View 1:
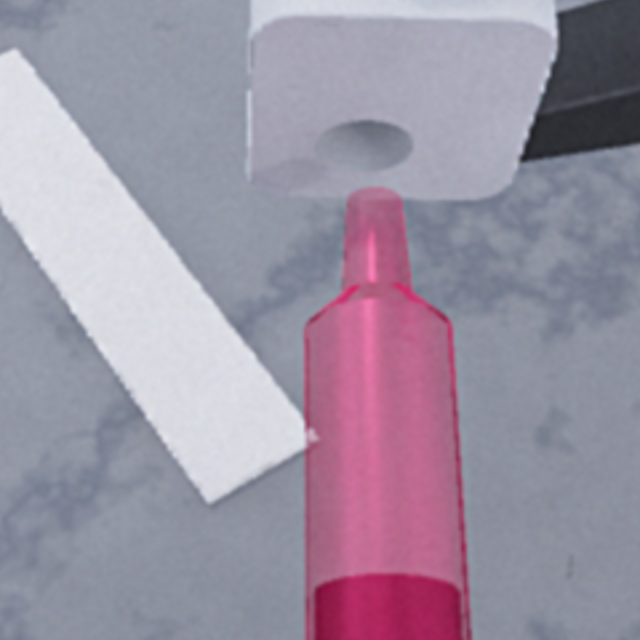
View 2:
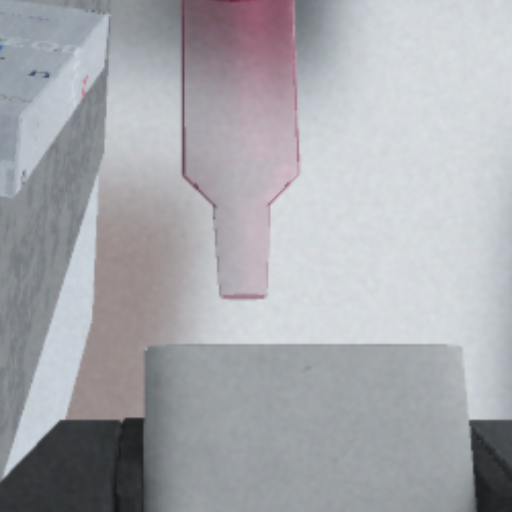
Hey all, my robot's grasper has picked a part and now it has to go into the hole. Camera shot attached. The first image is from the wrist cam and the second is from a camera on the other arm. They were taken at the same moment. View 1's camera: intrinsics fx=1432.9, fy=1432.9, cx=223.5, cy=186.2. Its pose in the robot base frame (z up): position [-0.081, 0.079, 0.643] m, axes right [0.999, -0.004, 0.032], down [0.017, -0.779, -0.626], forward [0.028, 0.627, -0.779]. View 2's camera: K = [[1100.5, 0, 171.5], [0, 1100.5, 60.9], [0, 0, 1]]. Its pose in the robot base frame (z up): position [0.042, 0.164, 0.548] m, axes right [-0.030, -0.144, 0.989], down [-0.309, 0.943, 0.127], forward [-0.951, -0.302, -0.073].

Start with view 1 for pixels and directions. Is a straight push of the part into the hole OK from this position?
Yes. It's lined up and straight, so guide it straight in.
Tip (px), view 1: [373, 200]
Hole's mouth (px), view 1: [364, 147]
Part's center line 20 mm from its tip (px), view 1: [381, 428]
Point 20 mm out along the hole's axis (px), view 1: [370, 363]
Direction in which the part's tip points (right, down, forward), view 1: [0.03, -0.86, 0.51]
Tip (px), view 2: [243, 297]
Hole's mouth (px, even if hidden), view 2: [240, 356]
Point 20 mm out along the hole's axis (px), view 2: [236, 150]
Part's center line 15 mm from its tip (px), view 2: [240, 144]
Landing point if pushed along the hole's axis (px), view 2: [244, 356]
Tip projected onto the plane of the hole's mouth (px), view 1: [372, 145]

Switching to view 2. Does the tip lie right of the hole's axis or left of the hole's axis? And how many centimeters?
0.0 cm

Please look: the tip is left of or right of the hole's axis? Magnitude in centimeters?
0.0 cm
